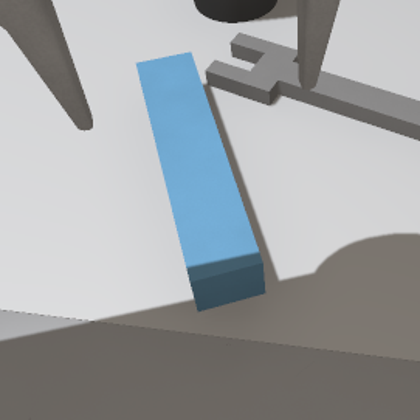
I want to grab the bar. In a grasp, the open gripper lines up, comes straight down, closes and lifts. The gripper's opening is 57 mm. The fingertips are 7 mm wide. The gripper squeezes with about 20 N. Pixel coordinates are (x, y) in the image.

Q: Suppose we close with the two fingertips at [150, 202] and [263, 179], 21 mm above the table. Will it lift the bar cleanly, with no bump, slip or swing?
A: Yes
